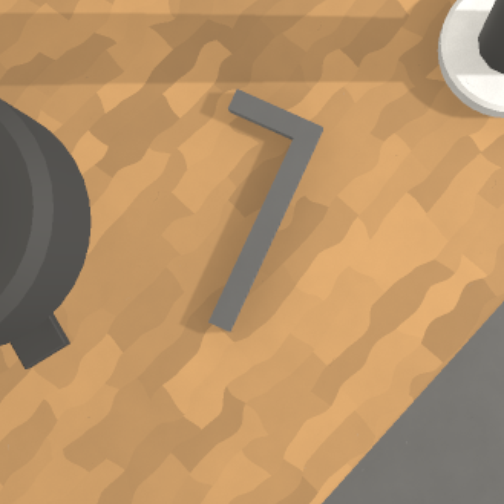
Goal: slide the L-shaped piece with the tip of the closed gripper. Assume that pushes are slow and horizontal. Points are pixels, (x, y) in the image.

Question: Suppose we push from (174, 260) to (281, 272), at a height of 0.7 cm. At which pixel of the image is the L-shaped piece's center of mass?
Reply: (266, 197)

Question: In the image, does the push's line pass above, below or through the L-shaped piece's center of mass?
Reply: Below it

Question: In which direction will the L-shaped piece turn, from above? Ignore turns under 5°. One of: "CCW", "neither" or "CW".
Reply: CCW
